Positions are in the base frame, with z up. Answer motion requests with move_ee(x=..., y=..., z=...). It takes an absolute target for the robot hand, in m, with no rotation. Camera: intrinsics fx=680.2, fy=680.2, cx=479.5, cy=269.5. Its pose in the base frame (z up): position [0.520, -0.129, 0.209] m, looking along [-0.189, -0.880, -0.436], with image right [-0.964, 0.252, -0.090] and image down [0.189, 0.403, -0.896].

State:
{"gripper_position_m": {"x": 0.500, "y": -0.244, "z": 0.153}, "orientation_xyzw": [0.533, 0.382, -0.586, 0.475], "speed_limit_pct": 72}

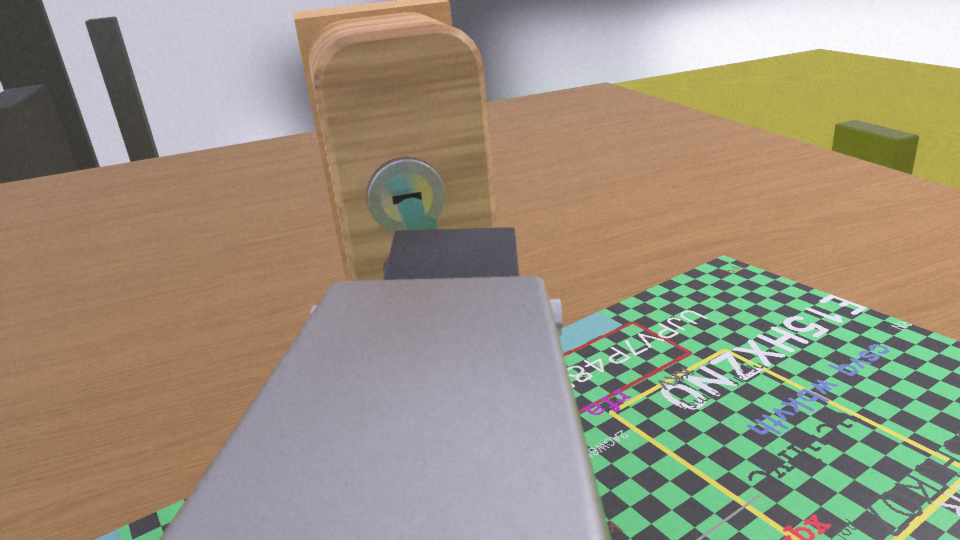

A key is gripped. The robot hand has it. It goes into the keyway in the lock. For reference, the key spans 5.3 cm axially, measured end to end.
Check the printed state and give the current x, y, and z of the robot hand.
{"x": 0.500, "y": -0.244, "z": 0.153}

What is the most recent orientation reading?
[0.533, 0.382, -0.586, 0.475]

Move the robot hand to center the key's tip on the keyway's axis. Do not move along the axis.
move_ee(x=0.500, y=-0.244, z=0.153)
